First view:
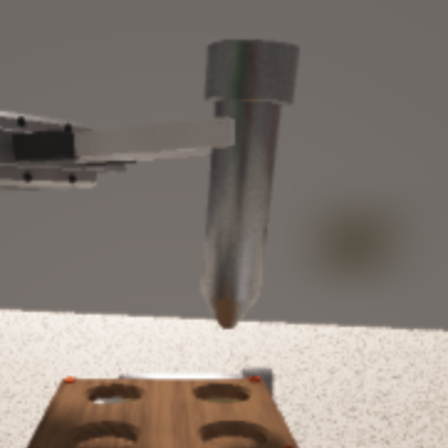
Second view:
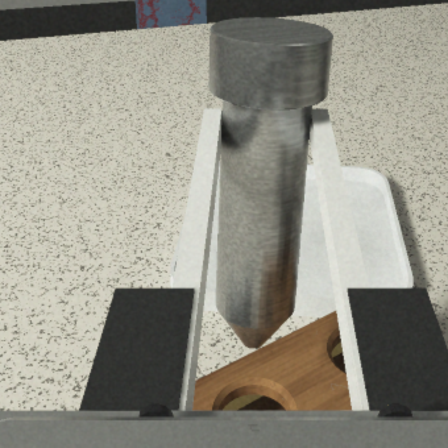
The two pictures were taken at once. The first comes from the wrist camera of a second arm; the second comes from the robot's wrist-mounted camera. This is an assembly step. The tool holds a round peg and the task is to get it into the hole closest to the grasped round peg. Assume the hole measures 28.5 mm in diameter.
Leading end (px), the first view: (227, 327)
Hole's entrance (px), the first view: (222, 392)
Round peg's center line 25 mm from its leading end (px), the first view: (231, 275)
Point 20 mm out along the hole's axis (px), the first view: (223, 355)
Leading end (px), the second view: (252, 341)
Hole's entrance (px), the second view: (254, 411)
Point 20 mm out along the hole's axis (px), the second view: (255, 372)
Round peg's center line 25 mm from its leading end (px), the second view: (256, 281)
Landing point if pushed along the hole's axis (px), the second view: (251, 410)
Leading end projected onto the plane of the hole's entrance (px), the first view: (224, 392)
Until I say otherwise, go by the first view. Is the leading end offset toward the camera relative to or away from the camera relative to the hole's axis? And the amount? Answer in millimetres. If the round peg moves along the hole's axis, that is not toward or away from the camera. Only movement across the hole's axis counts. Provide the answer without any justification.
Away, 0.5 mm
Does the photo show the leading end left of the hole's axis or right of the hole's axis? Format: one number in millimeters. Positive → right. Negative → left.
1.1
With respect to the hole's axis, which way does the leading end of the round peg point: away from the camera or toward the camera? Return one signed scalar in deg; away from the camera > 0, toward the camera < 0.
4
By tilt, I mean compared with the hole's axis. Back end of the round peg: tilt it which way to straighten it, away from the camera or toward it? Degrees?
Away from the camera, 4°
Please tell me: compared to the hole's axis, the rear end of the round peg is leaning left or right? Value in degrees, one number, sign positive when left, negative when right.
-3
